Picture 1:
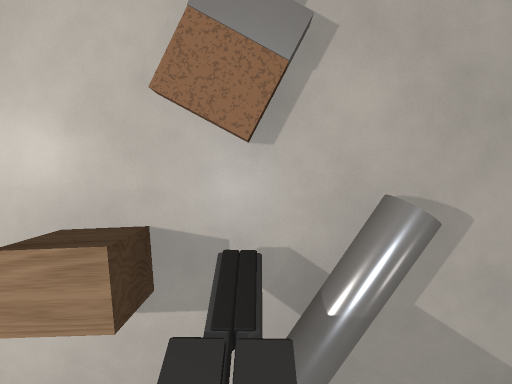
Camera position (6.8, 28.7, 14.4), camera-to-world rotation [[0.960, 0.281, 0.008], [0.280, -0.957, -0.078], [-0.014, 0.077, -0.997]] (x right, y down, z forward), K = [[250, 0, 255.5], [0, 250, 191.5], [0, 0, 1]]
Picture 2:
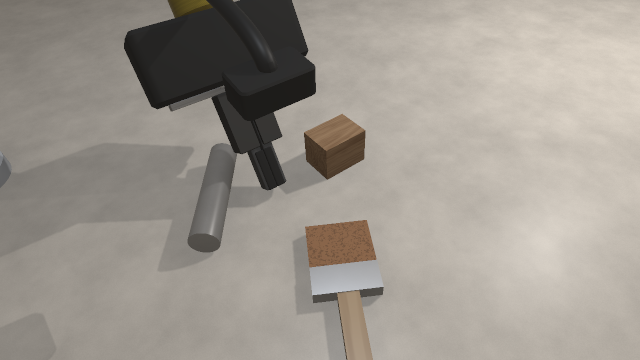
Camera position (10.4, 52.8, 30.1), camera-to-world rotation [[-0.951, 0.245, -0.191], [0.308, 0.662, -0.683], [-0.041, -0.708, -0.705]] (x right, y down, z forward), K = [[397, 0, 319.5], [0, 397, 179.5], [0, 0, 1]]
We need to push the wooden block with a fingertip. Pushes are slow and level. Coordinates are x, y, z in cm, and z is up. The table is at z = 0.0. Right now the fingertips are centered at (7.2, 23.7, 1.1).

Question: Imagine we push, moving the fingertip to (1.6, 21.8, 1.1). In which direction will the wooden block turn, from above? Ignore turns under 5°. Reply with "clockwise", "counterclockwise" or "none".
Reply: none
